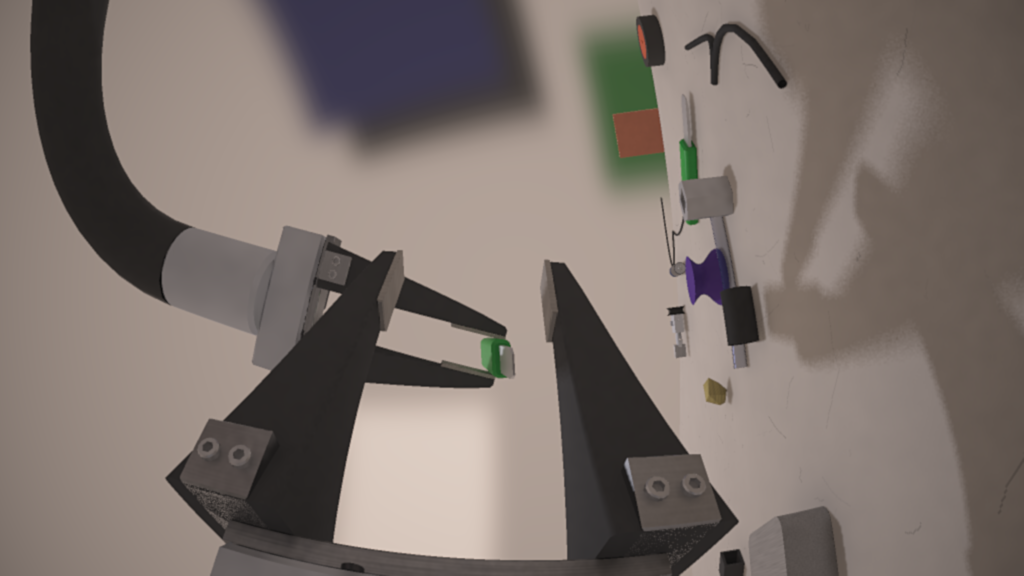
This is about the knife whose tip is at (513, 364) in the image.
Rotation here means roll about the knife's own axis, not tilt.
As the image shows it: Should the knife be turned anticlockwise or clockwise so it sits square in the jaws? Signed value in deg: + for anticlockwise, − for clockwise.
-17.0

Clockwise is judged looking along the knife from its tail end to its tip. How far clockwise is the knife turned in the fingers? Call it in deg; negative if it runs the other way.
17.0

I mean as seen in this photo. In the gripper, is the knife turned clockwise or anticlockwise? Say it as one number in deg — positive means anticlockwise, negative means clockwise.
17.0
